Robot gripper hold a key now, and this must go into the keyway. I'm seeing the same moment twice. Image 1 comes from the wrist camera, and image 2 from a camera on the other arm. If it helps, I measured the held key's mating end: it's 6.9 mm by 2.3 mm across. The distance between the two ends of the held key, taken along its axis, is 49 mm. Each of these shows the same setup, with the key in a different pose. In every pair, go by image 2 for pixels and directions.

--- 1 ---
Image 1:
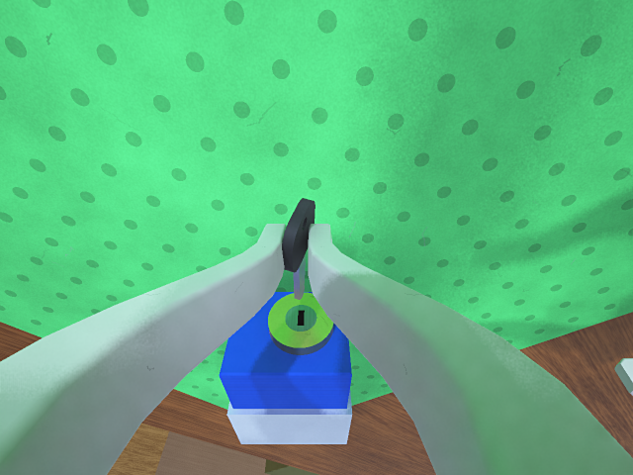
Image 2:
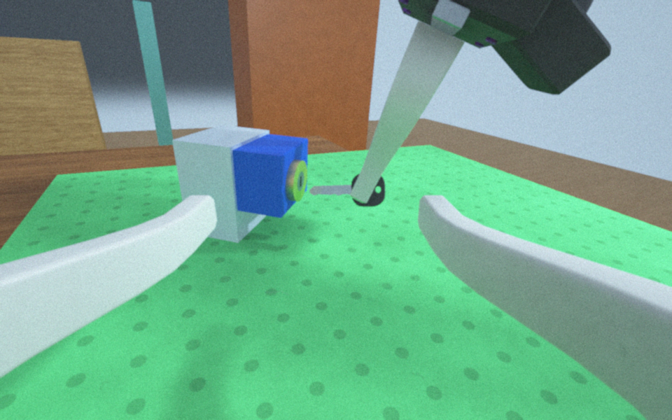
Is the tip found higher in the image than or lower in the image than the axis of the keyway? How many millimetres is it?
lower, 5.6 mm

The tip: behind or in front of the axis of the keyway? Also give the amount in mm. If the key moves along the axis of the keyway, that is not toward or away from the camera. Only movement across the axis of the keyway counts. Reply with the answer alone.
behind, 2.8 mm

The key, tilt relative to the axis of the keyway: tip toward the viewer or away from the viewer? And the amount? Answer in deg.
away, 6°

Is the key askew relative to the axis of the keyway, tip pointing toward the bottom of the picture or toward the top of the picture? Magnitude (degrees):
down, 9°

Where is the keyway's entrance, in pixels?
[300, 181]

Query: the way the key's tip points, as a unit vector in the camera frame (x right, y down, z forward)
[-0.95, 0.01, 0.31]

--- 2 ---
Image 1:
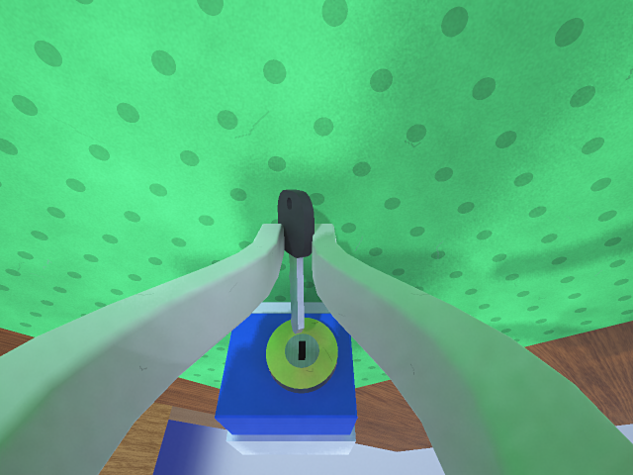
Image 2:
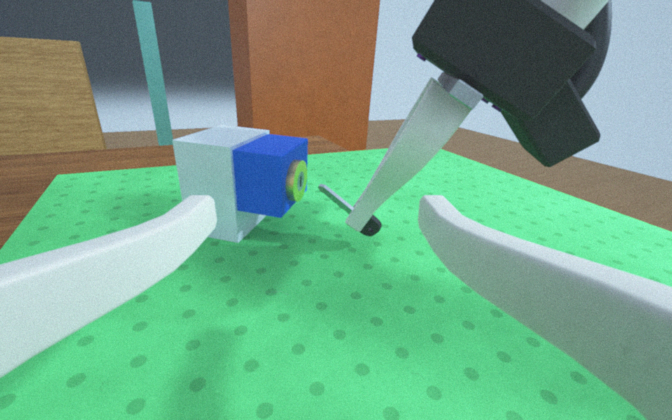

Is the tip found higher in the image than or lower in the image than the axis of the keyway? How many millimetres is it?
lower, 1.0 mm

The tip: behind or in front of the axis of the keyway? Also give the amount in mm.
behind, 1.9 mm

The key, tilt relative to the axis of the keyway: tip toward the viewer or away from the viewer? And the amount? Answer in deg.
toward, 14°

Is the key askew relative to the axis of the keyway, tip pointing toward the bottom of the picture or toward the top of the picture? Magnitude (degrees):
up, 31°

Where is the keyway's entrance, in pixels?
[300, 181]

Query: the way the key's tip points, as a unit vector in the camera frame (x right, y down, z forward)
[-0.78, -0.63, -0.08]

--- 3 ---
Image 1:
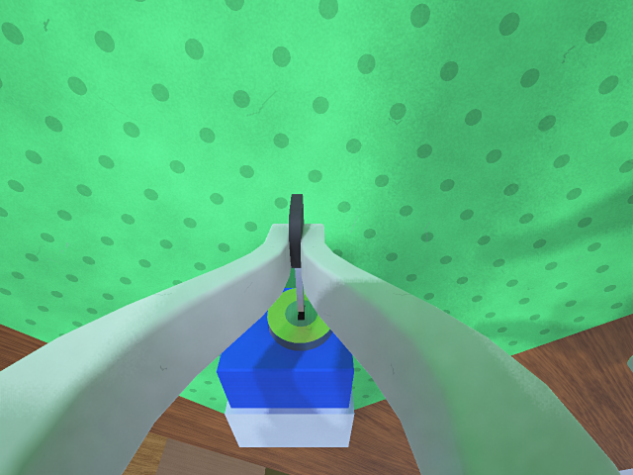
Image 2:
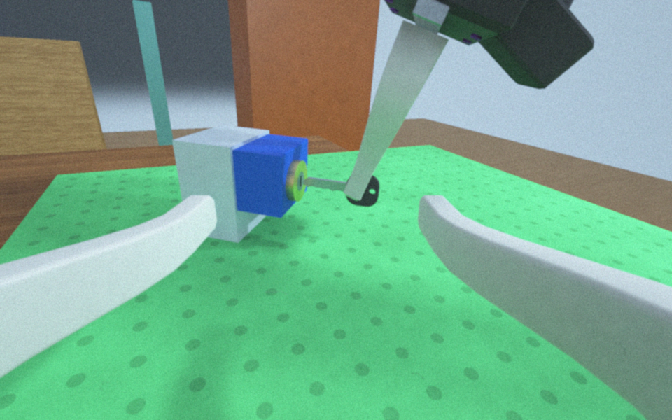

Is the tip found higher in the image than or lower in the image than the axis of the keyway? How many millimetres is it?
0.0 mm

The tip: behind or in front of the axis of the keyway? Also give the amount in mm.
0.0 mm

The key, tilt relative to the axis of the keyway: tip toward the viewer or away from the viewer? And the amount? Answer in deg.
0°

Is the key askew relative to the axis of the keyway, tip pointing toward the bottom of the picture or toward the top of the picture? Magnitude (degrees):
0°

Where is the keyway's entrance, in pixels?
[300, 181]

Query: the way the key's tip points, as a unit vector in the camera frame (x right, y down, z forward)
[-0.97, -0.15, 0.20]

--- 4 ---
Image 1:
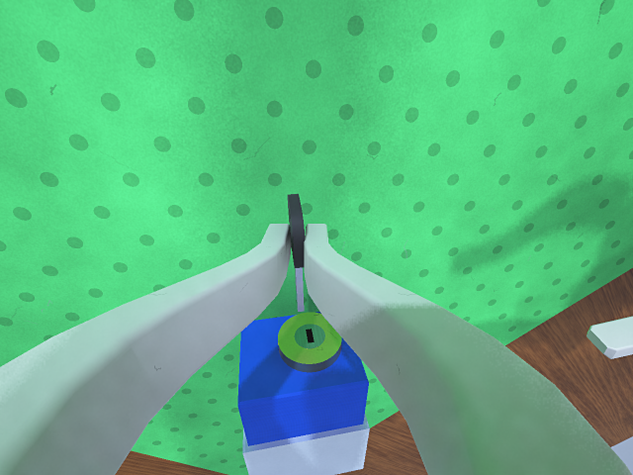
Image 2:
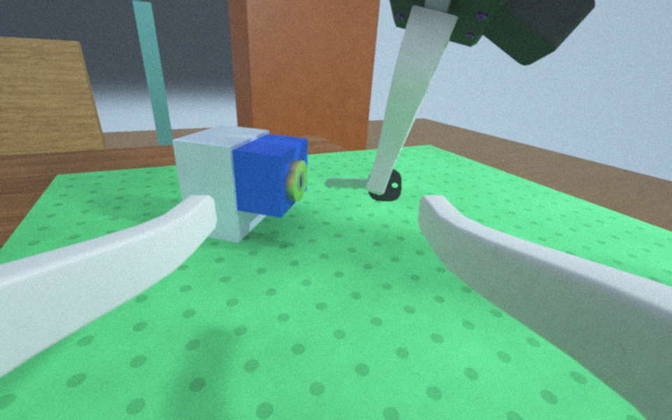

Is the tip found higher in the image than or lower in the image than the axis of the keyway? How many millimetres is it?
higher, 0.7 mm

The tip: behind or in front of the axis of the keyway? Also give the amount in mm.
behind, 3.4 mm

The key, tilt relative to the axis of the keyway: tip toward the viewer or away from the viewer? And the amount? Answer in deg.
away, 2°

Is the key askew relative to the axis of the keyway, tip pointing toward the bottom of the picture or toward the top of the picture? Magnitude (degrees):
down, 6°

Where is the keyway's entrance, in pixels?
[300, 181]

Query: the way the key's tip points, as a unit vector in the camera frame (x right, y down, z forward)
[-0.97, -0.04, 0.23]

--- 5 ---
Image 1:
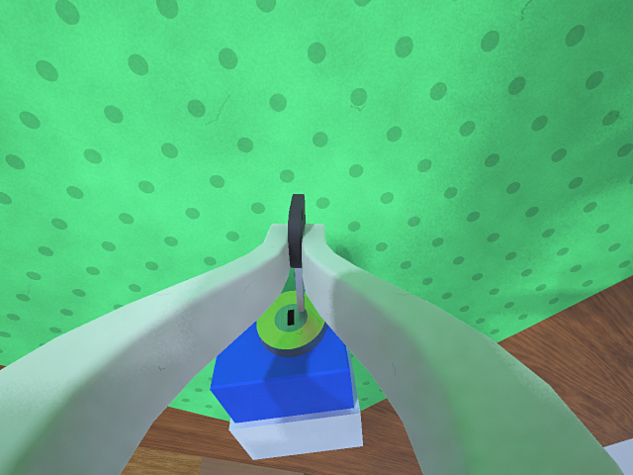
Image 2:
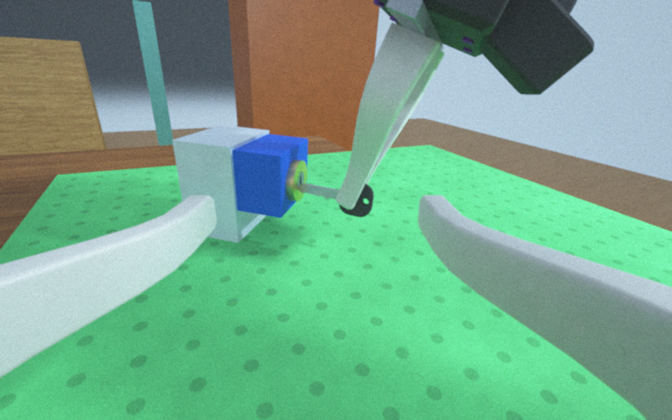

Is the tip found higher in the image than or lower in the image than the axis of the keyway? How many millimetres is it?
lower, 4.3 mm

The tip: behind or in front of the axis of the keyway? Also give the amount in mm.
in front, 2.8 mm

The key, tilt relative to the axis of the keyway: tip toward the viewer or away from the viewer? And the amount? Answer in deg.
away, 7°

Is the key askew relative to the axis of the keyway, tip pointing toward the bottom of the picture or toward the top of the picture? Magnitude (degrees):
up, 3°

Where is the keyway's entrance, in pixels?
[300, 181]

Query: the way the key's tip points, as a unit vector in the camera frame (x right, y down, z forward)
[-0.93, -0.20, 0.30]
